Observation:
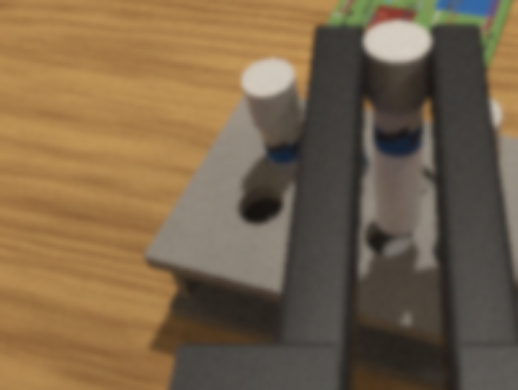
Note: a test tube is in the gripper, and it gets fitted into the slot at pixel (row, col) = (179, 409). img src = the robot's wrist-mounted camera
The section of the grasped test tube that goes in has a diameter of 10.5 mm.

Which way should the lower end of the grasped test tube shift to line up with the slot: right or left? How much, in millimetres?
3.8 mm right
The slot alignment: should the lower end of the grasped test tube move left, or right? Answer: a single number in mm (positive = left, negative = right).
-3.8
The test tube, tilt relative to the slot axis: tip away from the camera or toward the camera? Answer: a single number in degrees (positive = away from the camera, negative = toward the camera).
-4
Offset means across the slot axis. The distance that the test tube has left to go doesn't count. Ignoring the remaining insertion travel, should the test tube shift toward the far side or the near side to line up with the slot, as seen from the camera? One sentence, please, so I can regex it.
It should shift toward the far side.
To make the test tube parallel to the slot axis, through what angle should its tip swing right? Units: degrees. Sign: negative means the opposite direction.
5
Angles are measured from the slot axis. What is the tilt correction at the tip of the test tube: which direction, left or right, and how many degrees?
Right, 5°
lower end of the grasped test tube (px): (398, 219)
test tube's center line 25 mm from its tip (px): (398, 138)
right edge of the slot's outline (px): (433, 177)
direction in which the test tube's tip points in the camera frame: [0.02, 0.80, 0.60]
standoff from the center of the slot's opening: 9.0 mm
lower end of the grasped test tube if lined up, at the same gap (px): (407, 156)
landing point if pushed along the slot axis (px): (401, 242)
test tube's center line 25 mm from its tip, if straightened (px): (388, 146)
